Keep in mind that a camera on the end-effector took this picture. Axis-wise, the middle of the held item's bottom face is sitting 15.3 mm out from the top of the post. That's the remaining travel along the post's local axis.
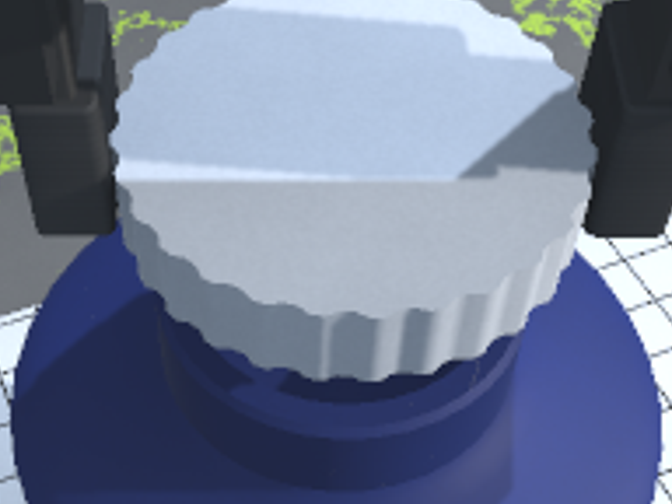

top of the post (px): (341, 276)
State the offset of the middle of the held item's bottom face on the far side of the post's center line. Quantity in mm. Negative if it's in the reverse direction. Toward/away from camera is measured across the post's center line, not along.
0
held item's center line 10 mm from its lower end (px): (351, 136)
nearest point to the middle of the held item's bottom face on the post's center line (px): (347, 197)
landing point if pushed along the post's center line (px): (341, 274)
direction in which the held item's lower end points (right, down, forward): [0.01, 0.60, 0.80]
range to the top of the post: 16.9 cm
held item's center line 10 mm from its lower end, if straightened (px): (351, 136)
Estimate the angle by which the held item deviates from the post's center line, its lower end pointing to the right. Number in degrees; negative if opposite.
0.2
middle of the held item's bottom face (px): (347, 195)
